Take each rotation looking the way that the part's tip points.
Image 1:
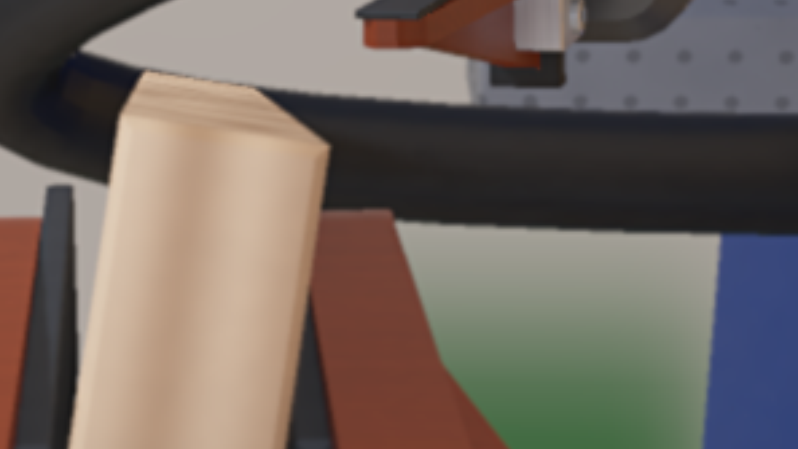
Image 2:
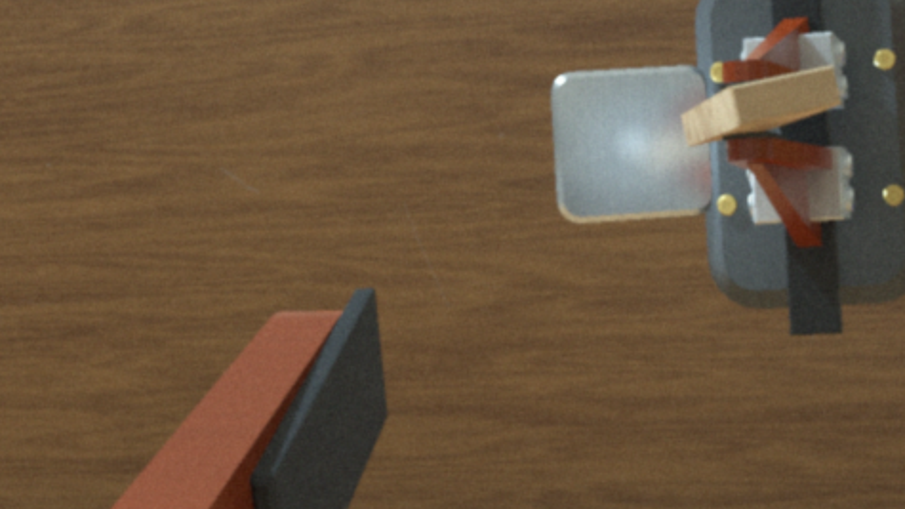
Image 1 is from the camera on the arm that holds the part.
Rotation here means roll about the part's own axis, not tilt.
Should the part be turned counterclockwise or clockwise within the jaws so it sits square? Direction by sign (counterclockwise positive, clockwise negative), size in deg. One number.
10
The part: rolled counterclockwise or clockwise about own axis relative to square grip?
clockwise
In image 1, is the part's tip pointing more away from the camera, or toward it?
away
